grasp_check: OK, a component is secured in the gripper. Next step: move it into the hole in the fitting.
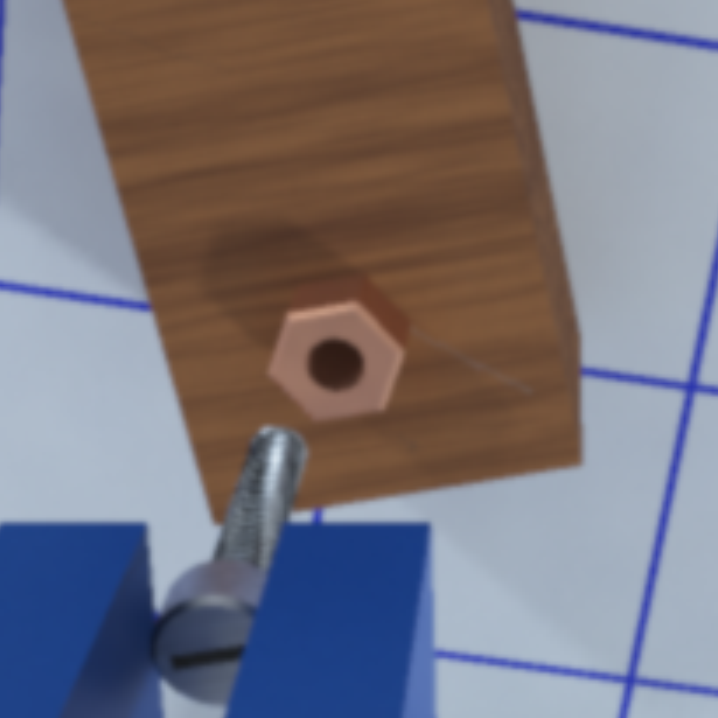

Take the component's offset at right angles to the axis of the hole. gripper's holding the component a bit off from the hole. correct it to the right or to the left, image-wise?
to the right
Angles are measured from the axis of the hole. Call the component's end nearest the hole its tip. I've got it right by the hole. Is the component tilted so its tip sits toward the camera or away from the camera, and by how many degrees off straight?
Tip toward the camera, 2.2°
